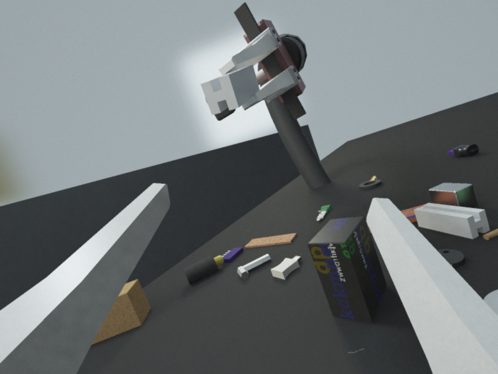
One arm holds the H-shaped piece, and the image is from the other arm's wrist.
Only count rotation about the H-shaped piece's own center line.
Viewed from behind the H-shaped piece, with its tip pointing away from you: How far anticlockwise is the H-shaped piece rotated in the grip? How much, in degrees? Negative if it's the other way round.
+17

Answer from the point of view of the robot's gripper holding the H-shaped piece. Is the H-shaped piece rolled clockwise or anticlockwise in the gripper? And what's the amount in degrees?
Anticlockwise, 17 deg

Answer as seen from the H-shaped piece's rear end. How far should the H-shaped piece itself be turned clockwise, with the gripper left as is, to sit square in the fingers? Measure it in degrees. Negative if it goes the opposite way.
+17
